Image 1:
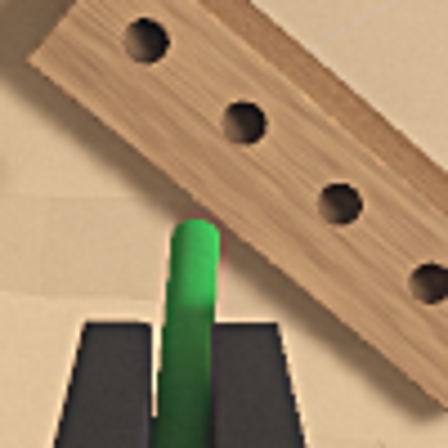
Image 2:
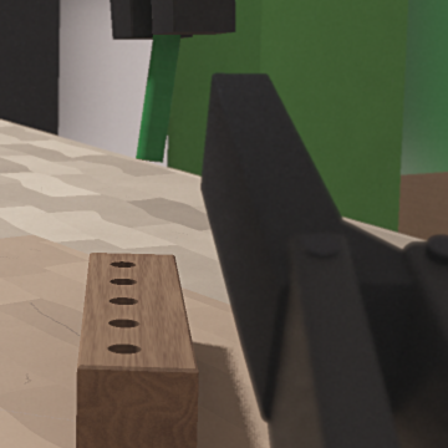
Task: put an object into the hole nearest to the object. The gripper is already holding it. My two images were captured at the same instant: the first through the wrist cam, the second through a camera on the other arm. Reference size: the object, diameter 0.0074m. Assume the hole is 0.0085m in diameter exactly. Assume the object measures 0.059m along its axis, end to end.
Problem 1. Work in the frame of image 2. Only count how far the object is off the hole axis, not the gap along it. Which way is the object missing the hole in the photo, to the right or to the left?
It's missing it to the right.
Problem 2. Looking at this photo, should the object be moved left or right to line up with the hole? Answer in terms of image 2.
It should be moved left.
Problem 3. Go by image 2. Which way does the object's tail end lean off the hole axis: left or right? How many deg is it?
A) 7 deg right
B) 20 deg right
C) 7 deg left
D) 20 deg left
A
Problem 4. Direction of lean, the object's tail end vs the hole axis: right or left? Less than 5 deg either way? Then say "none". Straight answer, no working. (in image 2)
right
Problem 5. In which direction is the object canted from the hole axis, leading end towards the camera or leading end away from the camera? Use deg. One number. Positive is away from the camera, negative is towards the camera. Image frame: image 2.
-11
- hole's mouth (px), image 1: (244, 123)
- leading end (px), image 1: (195, 239)
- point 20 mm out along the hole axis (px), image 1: (233, 159)
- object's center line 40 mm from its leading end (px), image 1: (182, 412)
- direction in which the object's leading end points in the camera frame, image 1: [0.04, -0.65, 0.76]
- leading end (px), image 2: (149, 160)
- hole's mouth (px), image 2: (124, 323)
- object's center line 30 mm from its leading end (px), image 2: (165, 50)
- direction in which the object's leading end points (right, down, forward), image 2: [-0.15, 0.99, -0.08]
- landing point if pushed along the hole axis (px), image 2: (145, 323)
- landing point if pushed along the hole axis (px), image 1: (224, 147)
